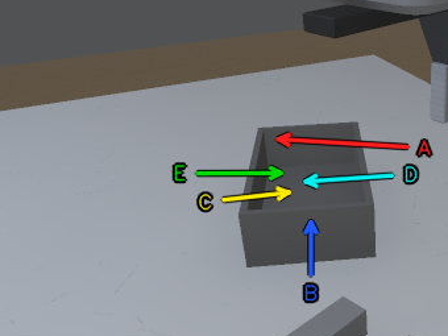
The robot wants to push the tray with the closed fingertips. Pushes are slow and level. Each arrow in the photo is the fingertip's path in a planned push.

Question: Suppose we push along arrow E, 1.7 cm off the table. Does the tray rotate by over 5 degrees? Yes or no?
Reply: Yes
